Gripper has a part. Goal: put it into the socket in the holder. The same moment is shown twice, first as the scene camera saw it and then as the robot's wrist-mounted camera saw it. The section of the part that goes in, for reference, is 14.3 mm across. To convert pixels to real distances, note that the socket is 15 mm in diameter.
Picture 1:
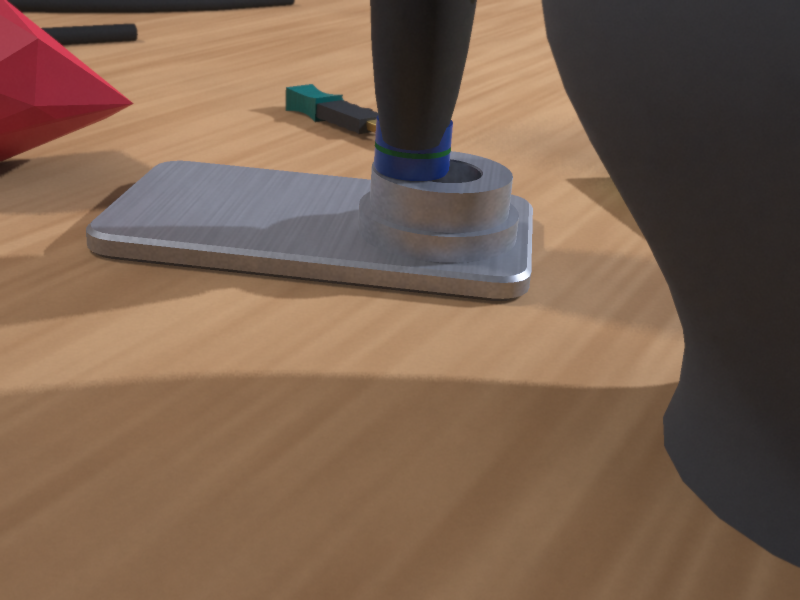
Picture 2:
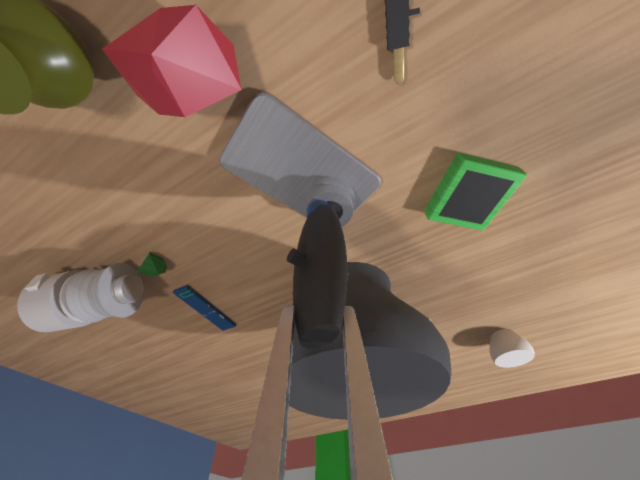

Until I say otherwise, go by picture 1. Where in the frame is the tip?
(411, 169)

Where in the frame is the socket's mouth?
(442, 170)

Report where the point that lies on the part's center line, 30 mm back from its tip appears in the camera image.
(423, 8)

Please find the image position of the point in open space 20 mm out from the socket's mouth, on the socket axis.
(451, 65)

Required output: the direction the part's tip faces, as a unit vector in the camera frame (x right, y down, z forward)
[-0.07, 0.91, 0.41]

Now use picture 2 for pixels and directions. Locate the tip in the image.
(319, 209)

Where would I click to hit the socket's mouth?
(329, 212)

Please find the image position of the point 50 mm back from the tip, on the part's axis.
(319, 275)

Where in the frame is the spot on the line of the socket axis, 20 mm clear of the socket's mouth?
(330, 234)

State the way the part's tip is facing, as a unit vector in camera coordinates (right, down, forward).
[0.00, -0.66, 0.75]

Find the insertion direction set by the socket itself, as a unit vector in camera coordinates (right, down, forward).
[0.00, -0.66, 0.75]

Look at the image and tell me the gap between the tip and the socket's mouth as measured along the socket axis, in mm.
0.1 mm

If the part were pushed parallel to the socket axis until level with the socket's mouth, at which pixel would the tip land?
(319, 209)

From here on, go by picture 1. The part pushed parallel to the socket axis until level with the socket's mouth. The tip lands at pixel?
(411, 170)

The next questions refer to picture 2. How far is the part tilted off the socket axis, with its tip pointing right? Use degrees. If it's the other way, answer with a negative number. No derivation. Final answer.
0

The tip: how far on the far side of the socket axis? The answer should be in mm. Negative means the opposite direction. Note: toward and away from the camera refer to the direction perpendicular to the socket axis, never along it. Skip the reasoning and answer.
-1.8

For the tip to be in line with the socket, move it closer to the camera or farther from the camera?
Farther

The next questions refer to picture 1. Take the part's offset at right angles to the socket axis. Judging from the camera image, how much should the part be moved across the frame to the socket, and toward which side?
5.9 mm toward the right

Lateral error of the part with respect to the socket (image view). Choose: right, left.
Left
